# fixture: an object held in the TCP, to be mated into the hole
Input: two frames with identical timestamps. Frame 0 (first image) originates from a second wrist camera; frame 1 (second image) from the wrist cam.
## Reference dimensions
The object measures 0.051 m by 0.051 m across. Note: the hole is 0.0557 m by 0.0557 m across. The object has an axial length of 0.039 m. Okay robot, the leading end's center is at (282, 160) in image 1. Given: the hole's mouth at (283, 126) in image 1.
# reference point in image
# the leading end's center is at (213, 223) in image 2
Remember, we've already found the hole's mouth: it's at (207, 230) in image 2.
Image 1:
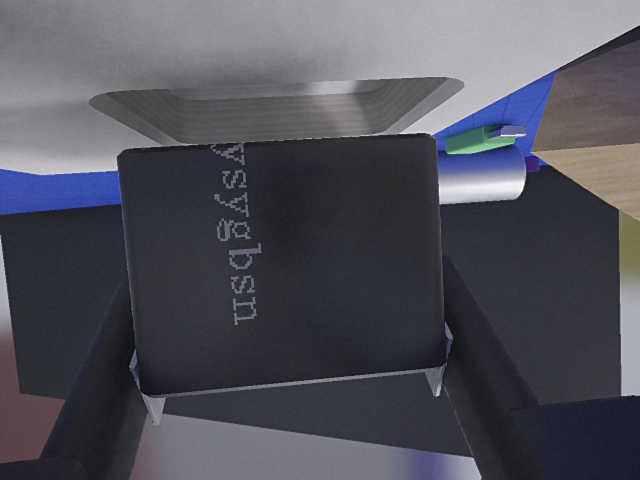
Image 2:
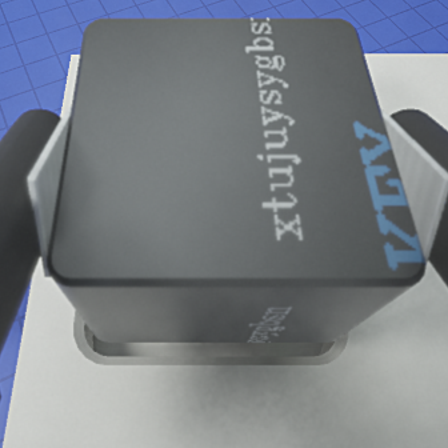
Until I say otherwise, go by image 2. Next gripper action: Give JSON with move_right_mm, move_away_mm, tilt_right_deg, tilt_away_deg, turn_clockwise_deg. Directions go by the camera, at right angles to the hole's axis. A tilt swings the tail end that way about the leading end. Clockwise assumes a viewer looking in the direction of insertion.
{"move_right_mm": -1.1, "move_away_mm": 1.2, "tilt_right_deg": 0, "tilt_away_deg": 0, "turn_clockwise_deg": 0}
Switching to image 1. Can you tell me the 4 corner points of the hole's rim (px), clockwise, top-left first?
(88, 96), (464, 79), (381, 141), (183, 152)
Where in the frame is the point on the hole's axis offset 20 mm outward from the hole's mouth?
(290, 219)
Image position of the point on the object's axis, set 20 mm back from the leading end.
(288, 253)
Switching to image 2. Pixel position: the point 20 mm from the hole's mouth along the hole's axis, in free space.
(212, 192)
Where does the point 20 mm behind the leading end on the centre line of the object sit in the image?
(219, 181)
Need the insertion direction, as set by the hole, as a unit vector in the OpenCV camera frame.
[0.00, 0.55, 0.84]
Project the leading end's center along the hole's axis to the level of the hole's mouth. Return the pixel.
(211, 236)
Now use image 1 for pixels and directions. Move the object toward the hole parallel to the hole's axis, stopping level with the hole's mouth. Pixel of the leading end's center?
(279, 125)
